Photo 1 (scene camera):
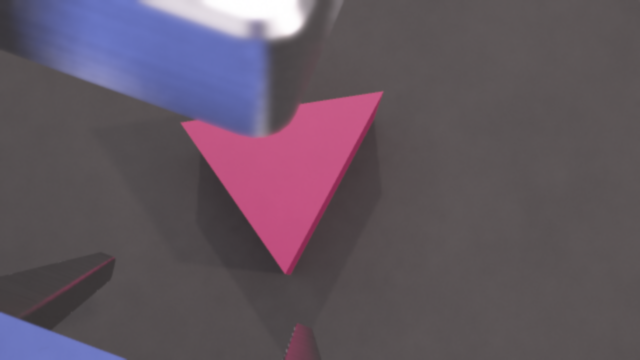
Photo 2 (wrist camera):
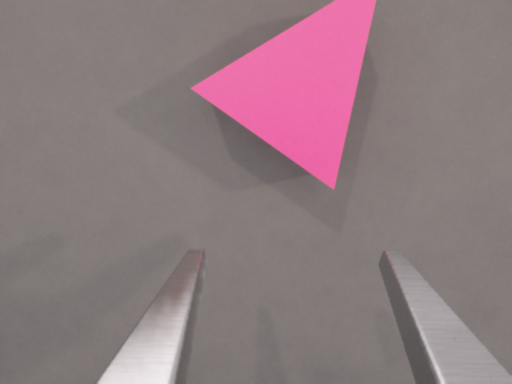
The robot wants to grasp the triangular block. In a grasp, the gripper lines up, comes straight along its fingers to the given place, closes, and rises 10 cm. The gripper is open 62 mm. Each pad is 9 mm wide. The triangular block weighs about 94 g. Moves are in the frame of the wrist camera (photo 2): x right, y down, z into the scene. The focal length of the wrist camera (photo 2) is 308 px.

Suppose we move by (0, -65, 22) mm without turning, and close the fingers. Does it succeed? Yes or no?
No

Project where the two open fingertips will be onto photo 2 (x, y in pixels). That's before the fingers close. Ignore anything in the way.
(215, 93) and (360, 92)

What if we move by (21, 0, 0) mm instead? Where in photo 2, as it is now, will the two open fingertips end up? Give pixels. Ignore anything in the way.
(262, 255) and (439, 257)

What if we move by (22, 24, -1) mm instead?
(266, 323) and (444, 325)

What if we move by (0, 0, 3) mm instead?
(208, 254) and (378, 256)

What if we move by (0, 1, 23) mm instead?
(214, 246) and (358, 247)

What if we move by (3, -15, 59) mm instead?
(227, 206) and (341, 206)

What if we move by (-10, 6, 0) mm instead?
(176, 271) and (351, 273)

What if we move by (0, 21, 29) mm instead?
(216, 288) and (354, 290)
